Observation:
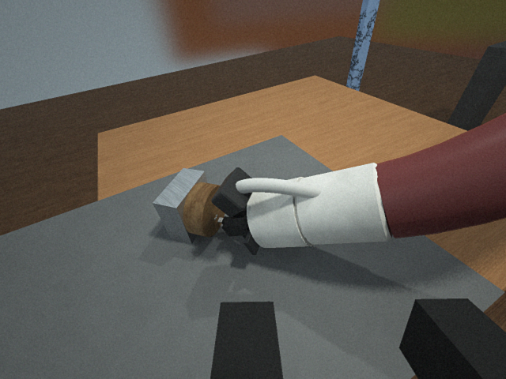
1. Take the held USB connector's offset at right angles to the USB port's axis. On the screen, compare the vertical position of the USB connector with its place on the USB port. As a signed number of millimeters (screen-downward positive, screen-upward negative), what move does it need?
-2.6 mm
